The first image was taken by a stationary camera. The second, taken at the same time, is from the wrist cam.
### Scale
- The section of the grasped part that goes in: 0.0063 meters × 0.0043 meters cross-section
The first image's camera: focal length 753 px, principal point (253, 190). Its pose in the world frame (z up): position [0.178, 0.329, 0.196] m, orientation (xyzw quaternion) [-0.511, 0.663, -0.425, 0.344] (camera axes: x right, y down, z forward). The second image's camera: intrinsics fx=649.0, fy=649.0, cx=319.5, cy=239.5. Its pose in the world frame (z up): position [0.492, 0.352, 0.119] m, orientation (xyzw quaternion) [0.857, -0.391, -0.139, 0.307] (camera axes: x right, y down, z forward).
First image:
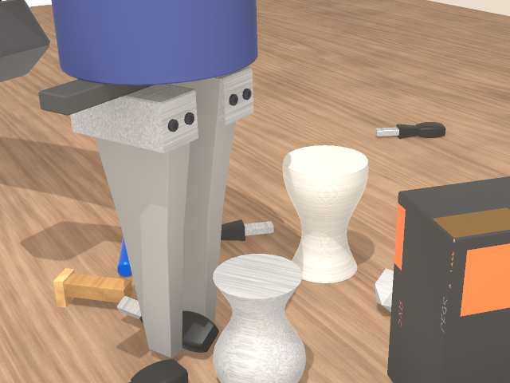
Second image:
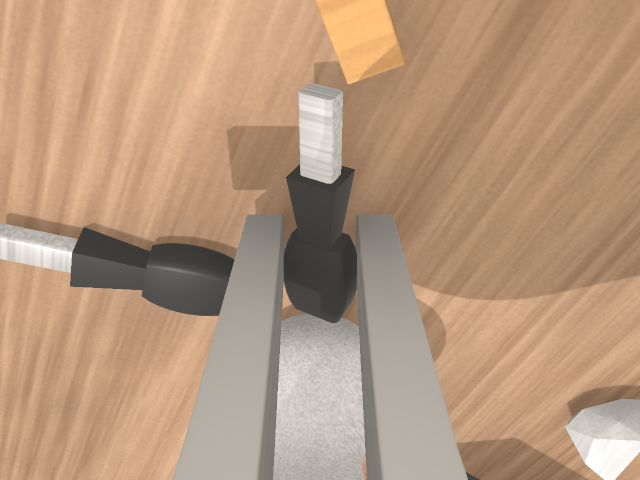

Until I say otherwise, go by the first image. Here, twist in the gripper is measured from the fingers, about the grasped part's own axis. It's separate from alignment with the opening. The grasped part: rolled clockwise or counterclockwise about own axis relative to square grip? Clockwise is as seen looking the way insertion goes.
Counterclockwise
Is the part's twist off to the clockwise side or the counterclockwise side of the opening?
counterclockwise
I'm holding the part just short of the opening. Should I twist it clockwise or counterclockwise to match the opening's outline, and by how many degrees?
Clockwise, 29 degrees.
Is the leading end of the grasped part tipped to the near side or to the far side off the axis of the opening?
Far side
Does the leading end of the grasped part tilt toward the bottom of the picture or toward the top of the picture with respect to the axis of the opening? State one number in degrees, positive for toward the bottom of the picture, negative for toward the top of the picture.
-11
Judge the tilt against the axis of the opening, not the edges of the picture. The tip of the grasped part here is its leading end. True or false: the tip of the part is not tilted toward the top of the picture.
False
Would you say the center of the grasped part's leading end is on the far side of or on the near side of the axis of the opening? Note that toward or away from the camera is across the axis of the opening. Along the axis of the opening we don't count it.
Near side
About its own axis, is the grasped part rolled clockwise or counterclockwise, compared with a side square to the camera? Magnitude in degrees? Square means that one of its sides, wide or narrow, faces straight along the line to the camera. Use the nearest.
Can't tell exactly from this view: probably between 28° clockwise and 3° counterclockwise. I'd look again from closer, or from another side.
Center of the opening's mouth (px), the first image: (128, 291)
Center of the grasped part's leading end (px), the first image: (122, 303)
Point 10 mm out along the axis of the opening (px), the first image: (149, 294)
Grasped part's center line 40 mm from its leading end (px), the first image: (195, 332)
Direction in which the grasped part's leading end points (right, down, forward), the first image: [-0.82, -0.21, 0.54]
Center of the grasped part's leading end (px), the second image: (320, 91)
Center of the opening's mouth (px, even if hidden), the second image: (374, 64)
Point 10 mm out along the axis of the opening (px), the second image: (393, 118)
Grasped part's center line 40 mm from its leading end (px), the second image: (320, 279)
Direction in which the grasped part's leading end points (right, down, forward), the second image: [0.00, -0.78, -0.63]
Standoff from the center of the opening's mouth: 1.3 mm
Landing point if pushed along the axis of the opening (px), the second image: (317, 84)
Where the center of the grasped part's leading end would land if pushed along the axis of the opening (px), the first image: (119, 303)
